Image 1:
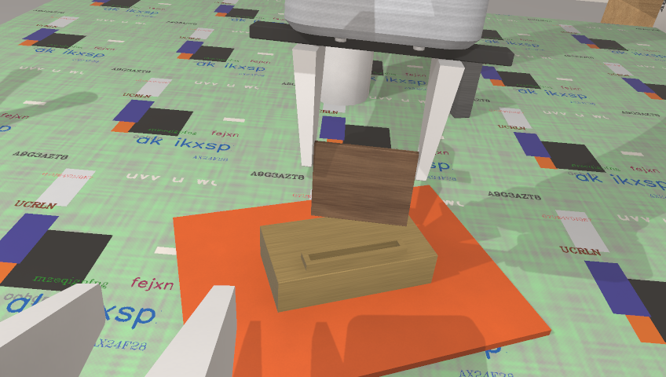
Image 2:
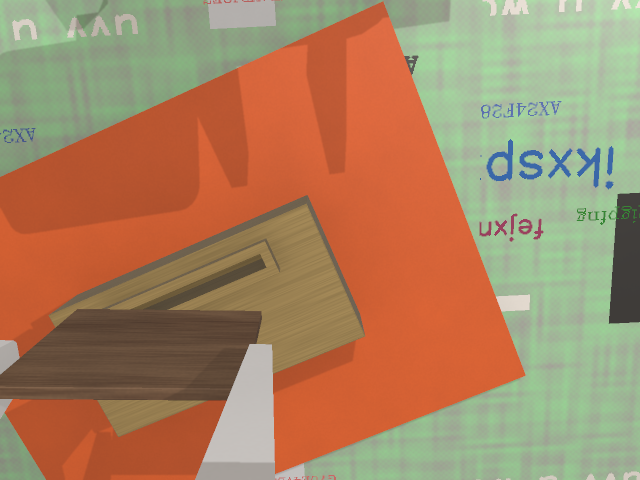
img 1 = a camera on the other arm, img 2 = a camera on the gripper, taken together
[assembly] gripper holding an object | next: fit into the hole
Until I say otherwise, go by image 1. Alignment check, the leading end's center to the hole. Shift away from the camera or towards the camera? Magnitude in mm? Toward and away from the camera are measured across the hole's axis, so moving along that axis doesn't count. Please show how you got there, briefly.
Image 1: leading end at (358, 219), hole at (355, 250)
Image 2: leading end at (170, 314), hole at (187, 292)
Let g be the gap along the axis, d the offset away from image 1's camera, and s the offset to the right in image 1
s ≈ -0.3 mm
In image 1 it looks 16.9 mm out along the axis: 0.76 g + 0.65 d = 16.9
In image 2 it looks -0.3 mm across the axis (right is positive): 0.59 d - 0.8 s = -0.3
Solving: g = 23.0 mm, d = -0.9 mm
So: away, 0.9 mm
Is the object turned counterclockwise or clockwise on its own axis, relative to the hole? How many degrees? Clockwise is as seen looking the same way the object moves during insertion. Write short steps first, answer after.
Across its leading end, its midline runs from (311, 214) to (406, 225)
Matched to the hole, that would run from (312, 226) to (402, 213)
So it's rolled about 25° clockwise
So: clockwise, 25°
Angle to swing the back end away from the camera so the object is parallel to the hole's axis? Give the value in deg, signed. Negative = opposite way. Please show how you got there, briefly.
If it were straight, the object would be seen about 53° from end-on
It's seen about 54° from end-on
Its back end leans 54 - 53 = 1° away from the camera, so its leading end points towards the camera
So: -1
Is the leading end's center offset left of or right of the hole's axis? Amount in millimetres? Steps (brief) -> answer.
Leading end at (358, 219), hole at (355, 250)
Gap along the axis ≈ 23.0 mm
Pushed straight in, it lands at (354, 251)
Its miss has a component of 0.5 px left
Scale that way ≈ 1.72 px/mm
Offset = 0.5 / 1.72 = 0.3 mm
So: left, 0.3 mm
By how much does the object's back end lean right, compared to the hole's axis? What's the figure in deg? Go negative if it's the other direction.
-1
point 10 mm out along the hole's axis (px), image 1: (356, 236)
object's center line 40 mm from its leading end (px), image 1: (365, 156)
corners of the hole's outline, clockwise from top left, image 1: (308, 254), (396, 240), (400, 245), (310, 260)
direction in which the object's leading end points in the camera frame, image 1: [-0.06, 0.84, 0.54]
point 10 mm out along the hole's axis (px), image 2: (180, 302)
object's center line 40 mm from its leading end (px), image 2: (124, 381)
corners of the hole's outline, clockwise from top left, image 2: (110, 317), (260, 253), (266, 267), (117, 330)
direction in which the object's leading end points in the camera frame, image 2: [-0.02, -0.23, 0.97]
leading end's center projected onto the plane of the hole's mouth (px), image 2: (188, 290)
